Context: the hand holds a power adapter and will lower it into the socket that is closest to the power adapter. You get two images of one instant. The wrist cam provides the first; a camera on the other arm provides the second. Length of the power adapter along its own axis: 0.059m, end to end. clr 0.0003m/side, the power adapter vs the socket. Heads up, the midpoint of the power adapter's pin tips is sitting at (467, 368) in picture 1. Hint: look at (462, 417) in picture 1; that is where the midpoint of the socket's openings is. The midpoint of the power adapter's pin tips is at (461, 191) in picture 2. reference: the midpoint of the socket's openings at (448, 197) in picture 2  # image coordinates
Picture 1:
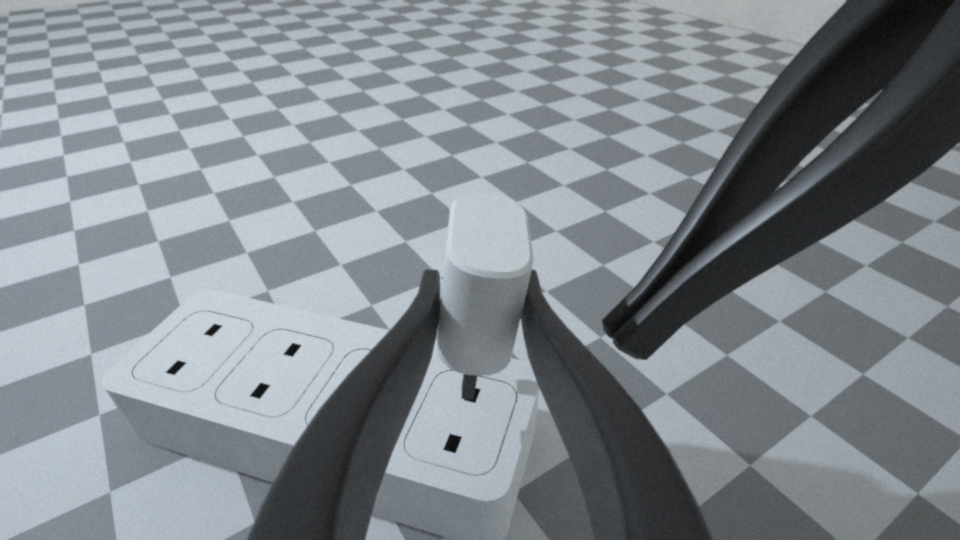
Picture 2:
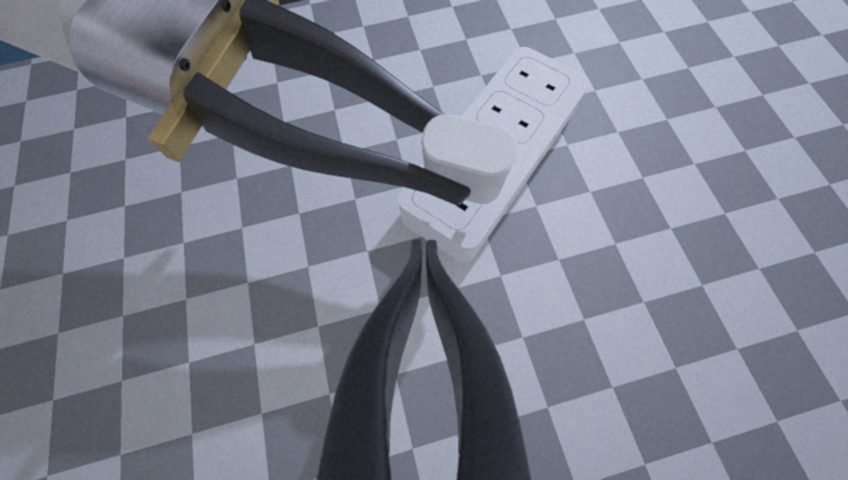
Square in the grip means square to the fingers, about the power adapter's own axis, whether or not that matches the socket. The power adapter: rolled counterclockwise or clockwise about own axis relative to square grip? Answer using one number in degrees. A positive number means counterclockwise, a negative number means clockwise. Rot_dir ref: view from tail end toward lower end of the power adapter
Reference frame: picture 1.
0
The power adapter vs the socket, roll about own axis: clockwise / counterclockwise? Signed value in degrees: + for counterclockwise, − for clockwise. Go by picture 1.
17
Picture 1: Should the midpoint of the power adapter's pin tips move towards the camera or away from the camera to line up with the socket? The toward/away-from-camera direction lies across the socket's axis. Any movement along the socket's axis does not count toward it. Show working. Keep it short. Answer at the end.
Picture 1: lower end at (467, 368), socket at (462, 417)
Picture 2: lower end at (461, 191), socket at (448, 197)
Let g be the gap along the axis, d the offset away from picture 1's camera, and s the offset to the right in picture 1
s ≈ 2.2 mm
In picture 1 it looks 16.8 mm out along the axis: 0.6 g + 0.8 d - 0.01 s = 16.8
In picture 2 it looks 7.7 mm across the axis (right is positive): 0.99 d - 0.17 s = 7.7
Solving: g = 17.2 mm, d = 8.2 mm
So: Towards
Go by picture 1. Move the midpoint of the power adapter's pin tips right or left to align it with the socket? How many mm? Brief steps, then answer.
Lower end at (467, 368), socket at (462, 417)
Gap along the axis ≈ 17.2 mm
Pushed straight in, it lands at (468, 399)
Its miss has a component of 6.0 px right
Scale that way ≈ 2.74 px/mm
Offset = 6.0 / 2.74 = 2.2 mm
So: Left, 2.2 mm
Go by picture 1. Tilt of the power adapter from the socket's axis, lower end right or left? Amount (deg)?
Left, 7°
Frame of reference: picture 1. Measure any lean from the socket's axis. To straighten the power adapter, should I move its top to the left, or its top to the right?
Top to the left
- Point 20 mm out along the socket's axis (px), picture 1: (461, 381)
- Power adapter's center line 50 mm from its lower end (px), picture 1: (486, 253)
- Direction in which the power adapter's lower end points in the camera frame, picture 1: [-0.12, 0.79, 0.61]
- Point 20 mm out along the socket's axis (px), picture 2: (449, 182)
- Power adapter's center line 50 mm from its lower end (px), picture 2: (467, 152)
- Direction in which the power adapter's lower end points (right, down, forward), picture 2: [0.05, 0.22, 0.98]
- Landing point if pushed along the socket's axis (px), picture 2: (459, 203)
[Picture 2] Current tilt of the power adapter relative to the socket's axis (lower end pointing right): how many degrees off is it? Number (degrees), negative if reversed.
1
